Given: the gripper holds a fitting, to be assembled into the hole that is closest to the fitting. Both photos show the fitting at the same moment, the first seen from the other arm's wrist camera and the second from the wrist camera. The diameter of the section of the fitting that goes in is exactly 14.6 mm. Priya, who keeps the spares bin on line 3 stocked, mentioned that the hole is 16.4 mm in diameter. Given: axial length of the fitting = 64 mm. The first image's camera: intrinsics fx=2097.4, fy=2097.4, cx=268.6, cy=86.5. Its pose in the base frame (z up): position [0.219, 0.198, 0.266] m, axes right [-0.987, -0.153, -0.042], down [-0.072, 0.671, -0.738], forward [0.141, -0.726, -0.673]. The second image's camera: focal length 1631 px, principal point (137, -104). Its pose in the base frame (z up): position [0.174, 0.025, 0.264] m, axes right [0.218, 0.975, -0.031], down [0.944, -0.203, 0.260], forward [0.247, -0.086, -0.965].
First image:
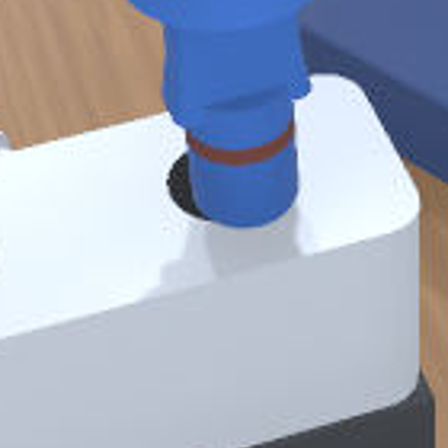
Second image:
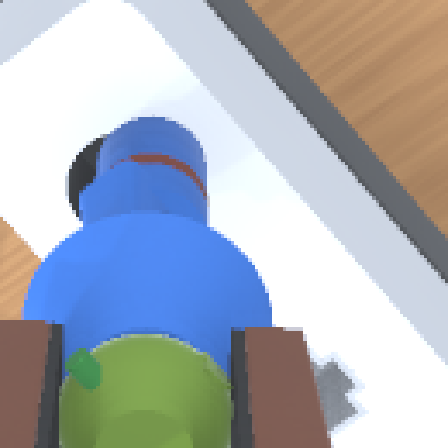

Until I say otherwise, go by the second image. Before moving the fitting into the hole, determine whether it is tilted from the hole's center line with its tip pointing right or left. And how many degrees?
left, 1°

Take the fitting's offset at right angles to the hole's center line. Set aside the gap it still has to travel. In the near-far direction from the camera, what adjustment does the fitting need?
Move it farther from the camera.

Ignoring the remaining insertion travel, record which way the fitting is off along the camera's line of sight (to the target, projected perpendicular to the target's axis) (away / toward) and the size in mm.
Toward, 4.7 mm
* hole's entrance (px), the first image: (225, 179)
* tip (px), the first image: (246, 191)
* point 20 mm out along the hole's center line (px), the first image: (217, 72)
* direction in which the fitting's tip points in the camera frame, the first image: [0.06, 0.73, 0.68]
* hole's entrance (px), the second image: (126, 187)
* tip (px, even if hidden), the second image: (151, 164)
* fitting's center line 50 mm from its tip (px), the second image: (146, 371)
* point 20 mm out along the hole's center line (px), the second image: (120, 257)
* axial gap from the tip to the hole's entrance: 2.4 mm
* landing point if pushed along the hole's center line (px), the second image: (151, 157)
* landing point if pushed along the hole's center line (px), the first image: (247, 204)
